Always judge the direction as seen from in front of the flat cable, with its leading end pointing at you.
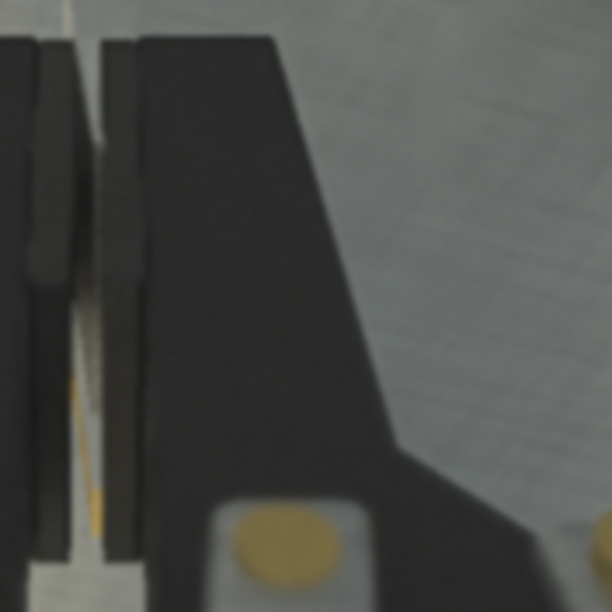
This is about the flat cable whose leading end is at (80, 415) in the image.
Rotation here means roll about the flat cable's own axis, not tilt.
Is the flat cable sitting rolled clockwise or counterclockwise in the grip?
clockwise
